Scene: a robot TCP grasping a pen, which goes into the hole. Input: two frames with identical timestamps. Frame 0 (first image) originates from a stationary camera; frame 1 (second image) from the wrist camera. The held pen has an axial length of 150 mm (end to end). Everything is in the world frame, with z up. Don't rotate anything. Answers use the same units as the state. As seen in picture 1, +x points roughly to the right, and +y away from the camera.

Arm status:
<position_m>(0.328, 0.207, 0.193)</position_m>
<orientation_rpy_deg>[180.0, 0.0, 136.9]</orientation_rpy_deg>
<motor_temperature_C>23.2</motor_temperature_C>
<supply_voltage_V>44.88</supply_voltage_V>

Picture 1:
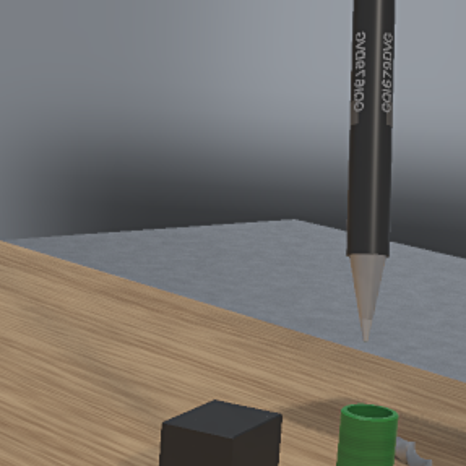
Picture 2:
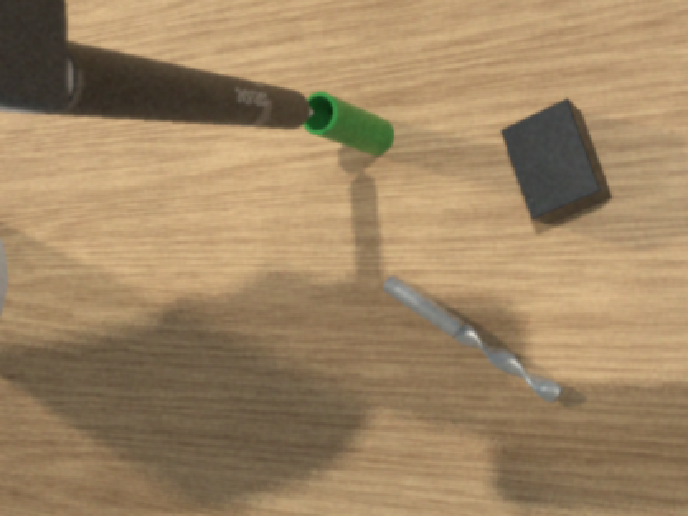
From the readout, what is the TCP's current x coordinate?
0.328 m

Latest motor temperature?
23.2 C

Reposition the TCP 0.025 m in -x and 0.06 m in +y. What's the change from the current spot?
(-0.025, 0.060, 0.000)
